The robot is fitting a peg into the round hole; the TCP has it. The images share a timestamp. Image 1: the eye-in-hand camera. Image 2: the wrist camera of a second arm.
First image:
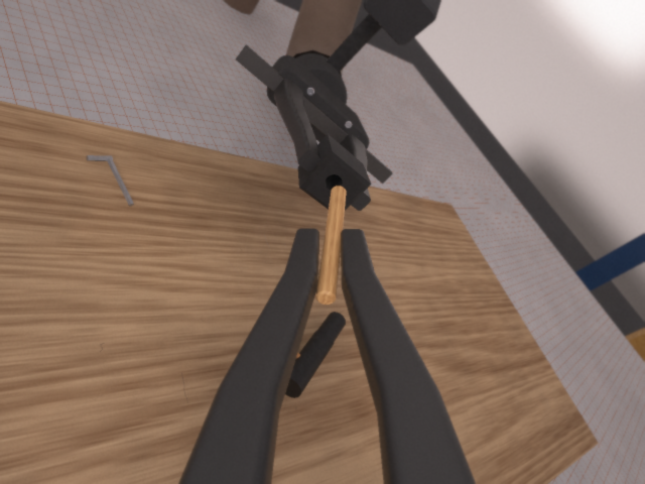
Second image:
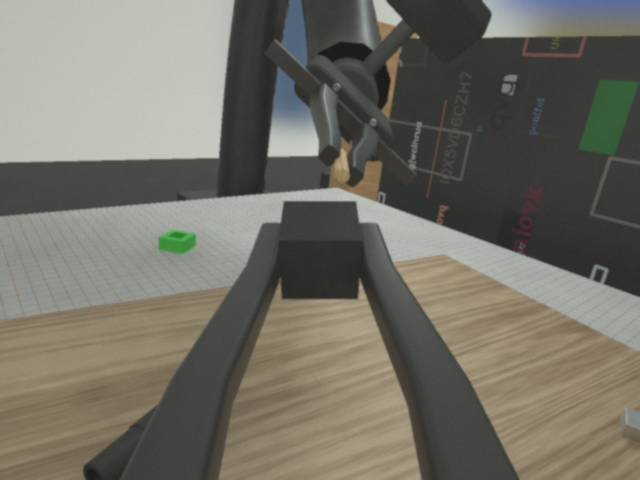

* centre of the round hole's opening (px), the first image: (333, 182)
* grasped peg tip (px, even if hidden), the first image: (338, 191)
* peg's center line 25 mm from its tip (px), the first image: (333, 231)
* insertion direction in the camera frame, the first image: [-0.08, -0.54, 0.84]
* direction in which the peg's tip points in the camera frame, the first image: [0.10, -0.65, 0.75]
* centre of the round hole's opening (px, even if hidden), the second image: (327, 223)
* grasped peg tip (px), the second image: (342, 176)
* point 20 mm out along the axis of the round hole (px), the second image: (326, 198)
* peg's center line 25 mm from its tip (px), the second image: (341, 165)
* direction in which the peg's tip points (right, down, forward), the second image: [-0.03, 0.35, -0.94]
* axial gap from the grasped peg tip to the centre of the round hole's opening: 27.5 mm
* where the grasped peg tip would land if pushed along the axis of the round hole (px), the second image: (345, 208)
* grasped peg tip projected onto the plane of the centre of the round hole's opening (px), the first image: (332, 164)

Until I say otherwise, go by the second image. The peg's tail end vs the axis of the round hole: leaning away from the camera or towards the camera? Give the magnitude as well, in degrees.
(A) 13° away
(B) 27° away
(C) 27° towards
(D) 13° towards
A

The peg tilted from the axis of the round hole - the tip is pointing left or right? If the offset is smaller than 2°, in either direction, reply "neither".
neither

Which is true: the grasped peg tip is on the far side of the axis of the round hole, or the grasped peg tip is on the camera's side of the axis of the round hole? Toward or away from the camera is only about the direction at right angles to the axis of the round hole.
camera's side

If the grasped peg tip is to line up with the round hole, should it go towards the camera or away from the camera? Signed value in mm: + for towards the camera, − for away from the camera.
-5.6
